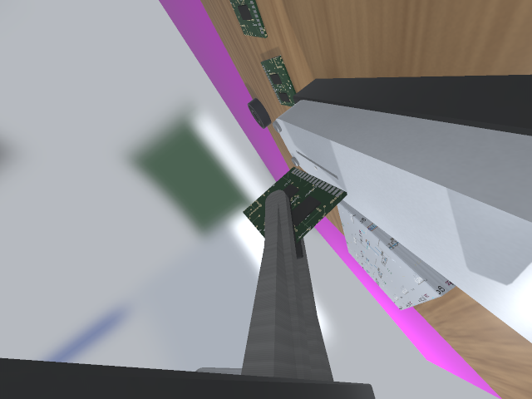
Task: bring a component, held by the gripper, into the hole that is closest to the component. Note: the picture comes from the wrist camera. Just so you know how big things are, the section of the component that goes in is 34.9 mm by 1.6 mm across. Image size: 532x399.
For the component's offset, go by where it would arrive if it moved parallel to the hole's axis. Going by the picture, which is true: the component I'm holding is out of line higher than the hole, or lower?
lower

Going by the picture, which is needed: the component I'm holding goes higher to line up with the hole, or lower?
higher

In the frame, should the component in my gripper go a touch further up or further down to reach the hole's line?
up

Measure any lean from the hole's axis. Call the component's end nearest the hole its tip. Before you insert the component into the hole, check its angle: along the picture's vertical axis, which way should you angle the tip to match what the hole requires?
Down

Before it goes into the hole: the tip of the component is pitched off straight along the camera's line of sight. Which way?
Away from the lens

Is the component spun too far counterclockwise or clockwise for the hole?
Clockwise

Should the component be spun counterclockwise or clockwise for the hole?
Counterclockwise

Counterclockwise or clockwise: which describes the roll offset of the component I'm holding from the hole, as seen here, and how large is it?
Clockwise, 3°.

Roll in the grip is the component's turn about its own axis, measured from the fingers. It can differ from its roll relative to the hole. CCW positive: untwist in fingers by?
+3°

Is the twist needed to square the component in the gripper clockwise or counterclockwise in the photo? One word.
counterclockwise

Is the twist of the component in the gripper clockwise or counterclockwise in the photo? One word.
clockwise
